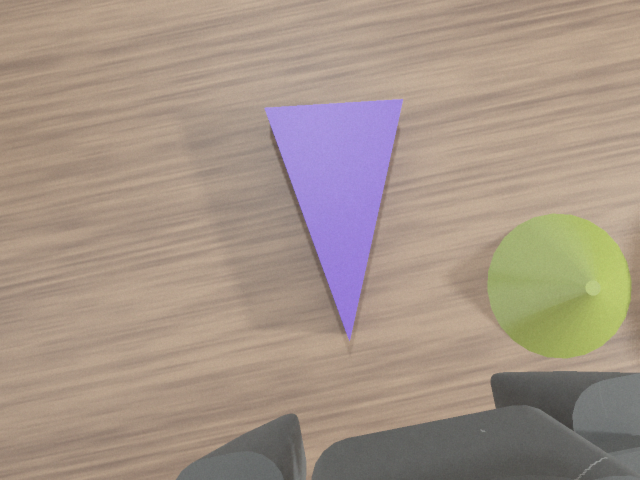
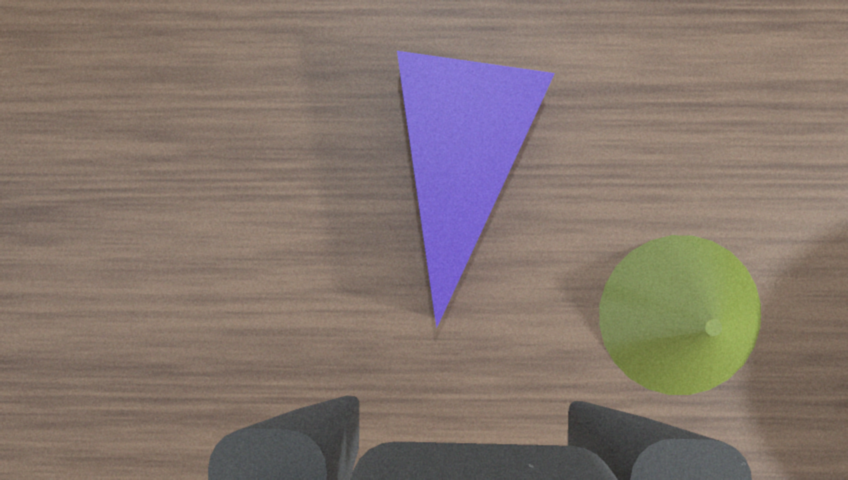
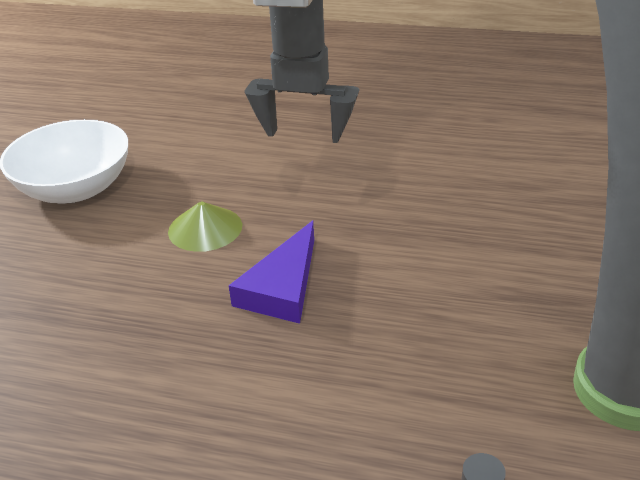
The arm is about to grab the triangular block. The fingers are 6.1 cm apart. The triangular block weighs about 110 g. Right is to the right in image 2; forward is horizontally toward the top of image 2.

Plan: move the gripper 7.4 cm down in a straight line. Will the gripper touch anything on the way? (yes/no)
no
